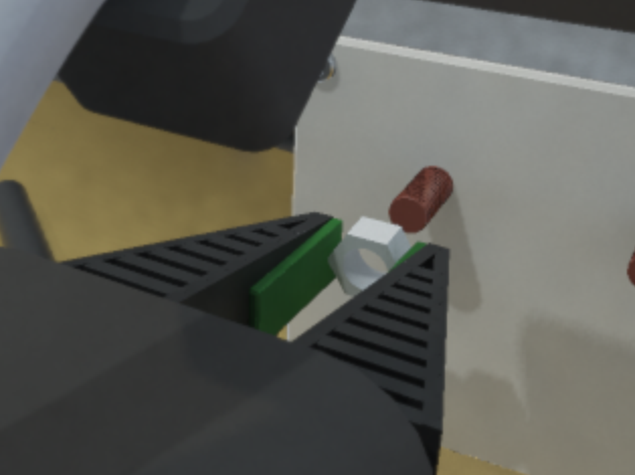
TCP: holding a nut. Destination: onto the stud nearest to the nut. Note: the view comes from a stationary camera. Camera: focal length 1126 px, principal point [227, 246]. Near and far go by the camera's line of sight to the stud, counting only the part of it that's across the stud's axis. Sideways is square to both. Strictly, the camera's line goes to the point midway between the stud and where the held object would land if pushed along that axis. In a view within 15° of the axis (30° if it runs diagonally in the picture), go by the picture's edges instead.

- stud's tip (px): [407, 215]
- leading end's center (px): [380, 251]
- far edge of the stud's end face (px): [396, 228]
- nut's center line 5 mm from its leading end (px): [369, 264]
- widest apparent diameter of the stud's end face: 41 px
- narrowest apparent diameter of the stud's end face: 34 px
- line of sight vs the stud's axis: 32 degrees
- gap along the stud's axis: 13.4 mm
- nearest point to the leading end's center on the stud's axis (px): [381, 246]
